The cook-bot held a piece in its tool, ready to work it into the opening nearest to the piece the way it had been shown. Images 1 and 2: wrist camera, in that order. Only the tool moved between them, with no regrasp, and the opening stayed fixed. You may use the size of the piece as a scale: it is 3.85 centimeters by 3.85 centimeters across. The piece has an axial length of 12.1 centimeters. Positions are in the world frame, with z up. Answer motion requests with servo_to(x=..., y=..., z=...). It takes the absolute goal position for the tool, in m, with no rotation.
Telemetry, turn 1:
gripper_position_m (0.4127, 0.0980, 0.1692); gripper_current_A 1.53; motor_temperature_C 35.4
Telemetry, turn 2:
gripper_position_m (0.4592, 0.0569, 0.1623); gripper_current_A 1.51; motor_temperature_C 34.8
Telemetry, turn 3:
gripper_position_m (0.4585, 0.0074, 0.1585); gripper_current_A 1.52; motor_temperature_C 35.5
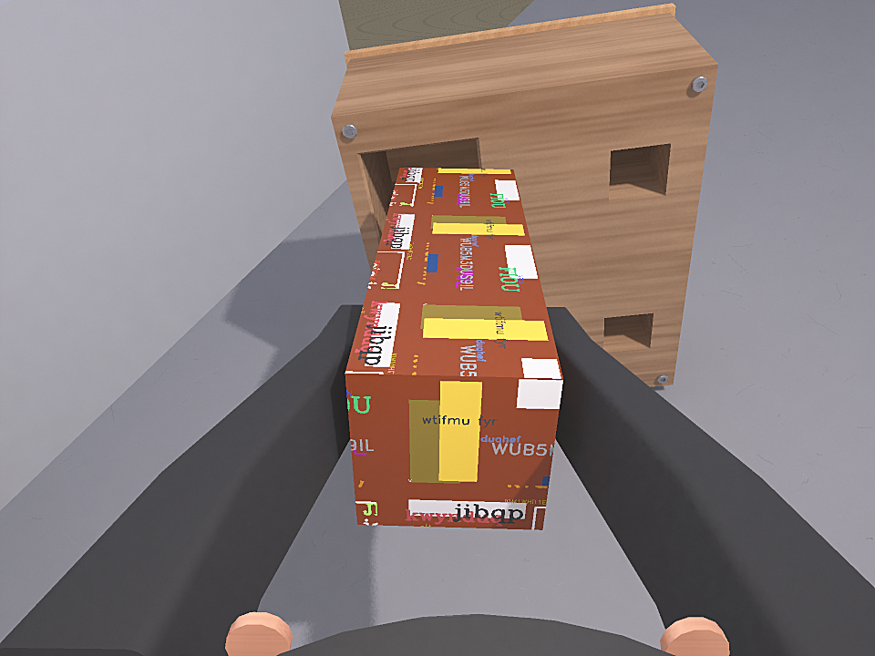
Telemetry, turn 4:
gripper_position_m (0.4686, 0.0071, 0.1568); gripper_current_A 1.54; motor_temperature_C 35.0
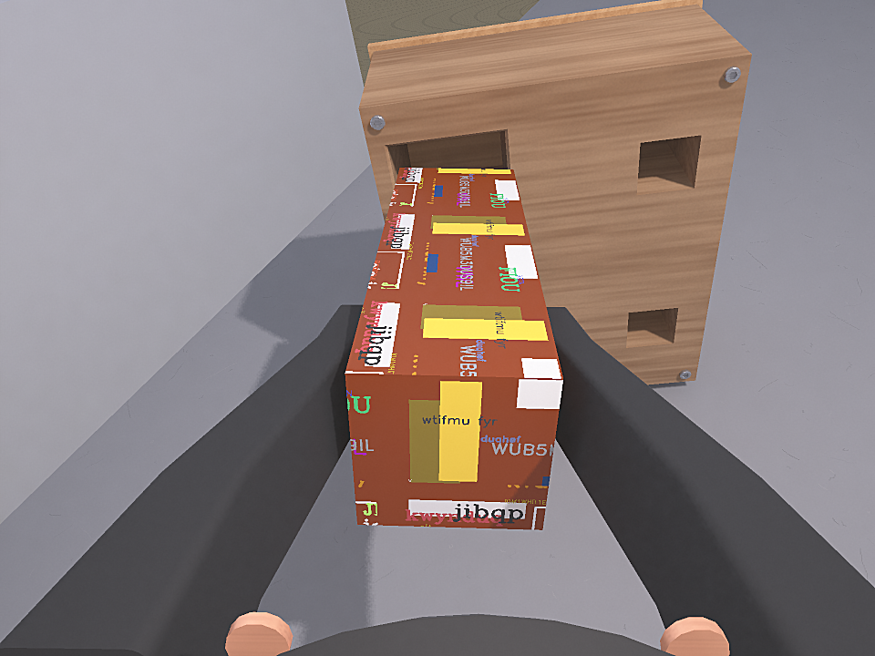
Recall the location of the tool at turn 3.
(0.4585, 0.0074, 0.1585)
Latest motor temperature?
35.0 C
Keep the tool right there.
servo_to(x=0.4686, y=0.0071, z=0.1568)
